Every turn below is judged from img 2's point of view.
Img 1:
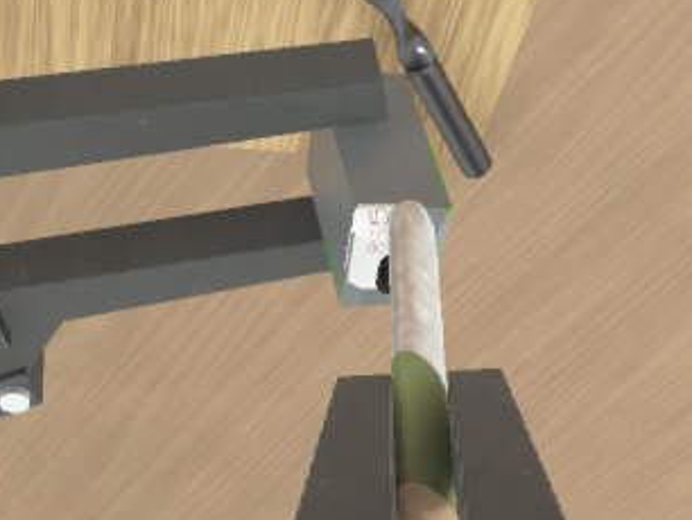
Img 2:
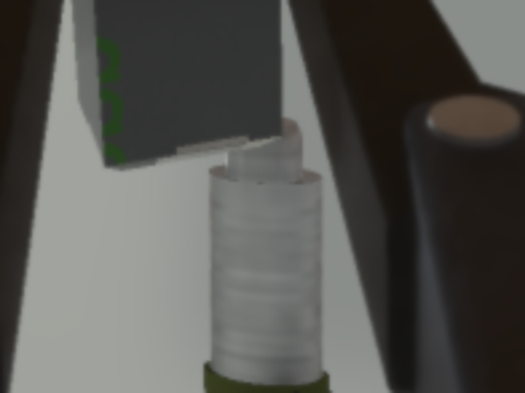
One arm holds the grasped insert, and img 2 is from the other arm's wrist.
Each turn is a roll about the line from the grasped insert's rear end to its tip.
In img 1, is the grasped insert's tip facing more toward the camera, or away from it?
away
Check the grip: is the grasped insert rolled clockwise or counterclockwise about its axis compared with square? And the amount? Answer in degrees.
clockwise, 16°
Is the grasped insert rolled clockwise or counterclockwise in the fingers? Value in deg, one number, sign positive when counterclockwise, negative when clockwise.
-16
